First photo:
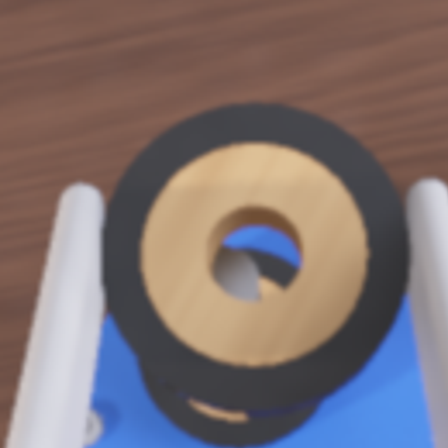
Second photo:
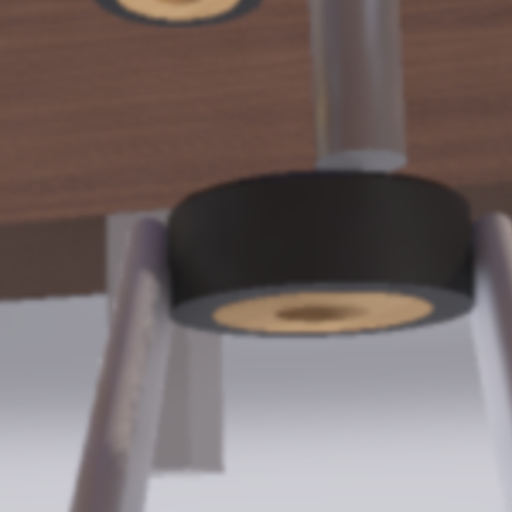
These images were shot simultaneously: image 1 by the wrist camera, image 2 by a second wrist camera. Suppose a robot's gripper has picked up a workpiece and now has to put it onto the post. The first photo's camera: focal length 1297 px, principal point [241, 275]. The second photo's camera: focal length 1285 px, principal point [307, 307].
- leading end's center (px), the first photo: [256, 272]
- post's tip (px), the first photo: [217, 284]
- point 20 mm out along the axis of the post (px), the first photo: [204, 245]
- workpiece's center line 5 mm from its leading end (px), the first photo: [255, 262]
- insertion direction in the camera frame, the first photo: [0.04, 0.17, 0.98]
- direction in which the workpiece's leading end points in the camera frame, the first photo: [0.04, 0.17, 0.99]
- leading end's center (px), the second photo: [318, 209]
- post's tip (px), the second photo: [360, 162]
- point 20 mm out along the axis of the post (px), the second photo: [369, 373]
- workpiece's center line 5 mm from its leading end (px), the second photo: [320, 261]
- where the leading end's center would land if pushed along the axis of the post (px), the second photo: [317, 165]
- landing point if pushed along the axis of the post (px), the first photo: [257, 279]
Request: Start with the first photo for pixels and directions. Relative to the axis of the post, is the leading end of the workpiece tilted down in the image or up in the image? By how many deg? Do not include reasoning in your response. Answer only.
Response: up, 0.4 deg
